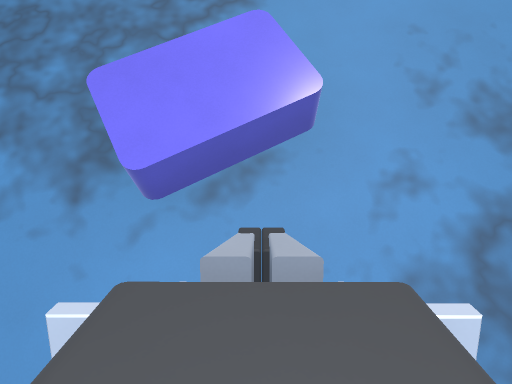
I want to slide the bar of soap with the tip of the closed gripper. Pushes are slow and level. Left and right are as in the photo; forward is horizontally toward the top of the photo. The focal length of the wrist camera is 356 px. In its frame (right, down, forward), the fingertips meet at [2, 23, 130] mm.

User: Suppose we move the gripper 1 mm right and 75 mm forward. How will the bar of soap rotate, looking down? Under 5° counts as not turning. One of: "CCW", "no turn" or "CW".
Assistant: CCW
